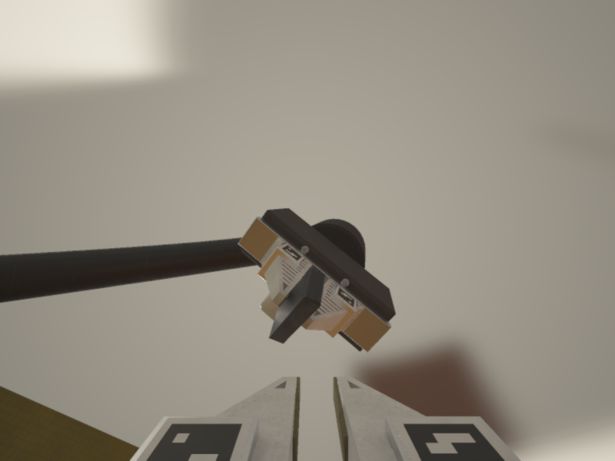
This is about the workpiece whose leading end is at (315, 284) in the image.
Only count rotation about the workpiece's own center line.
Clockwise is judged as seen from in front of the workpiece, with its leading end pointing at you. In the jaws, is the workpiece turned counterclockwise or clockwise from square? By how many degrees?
20° counterclockwise
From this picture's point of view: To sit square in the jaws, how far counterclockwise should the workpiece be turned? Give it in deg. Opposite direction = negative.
-20
